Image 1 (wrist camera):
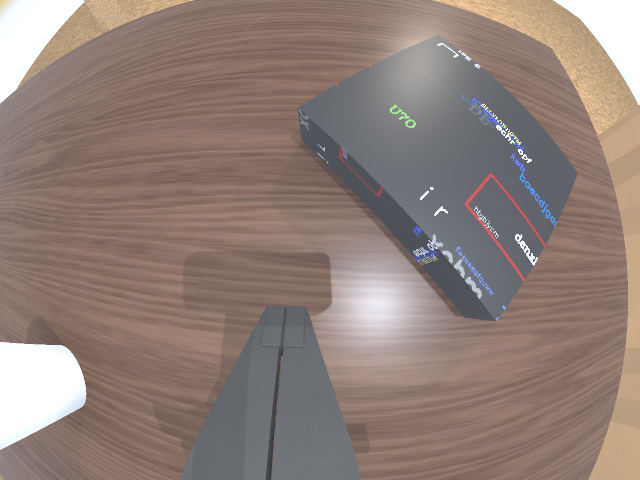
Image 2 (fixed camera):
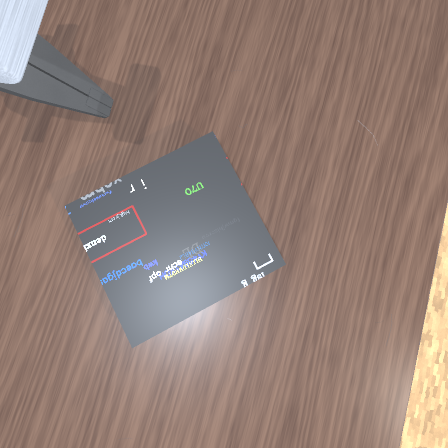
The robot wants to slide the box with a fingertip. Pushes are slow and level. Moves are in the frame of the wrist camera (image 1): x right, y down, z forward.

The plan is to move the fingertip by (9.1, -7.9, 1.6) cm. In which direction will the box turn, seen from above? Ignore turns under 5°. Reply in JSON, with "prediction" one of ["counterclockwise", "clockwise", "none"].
{"prediction": "none"}

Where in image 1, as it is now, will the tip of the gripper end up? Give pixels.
(466, 145)

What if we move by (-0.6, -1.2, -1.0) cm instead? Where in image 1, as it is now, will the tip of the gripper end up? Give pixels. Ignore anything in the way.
(267, 287)

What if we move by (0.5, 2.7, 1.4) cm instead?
(303, 357)
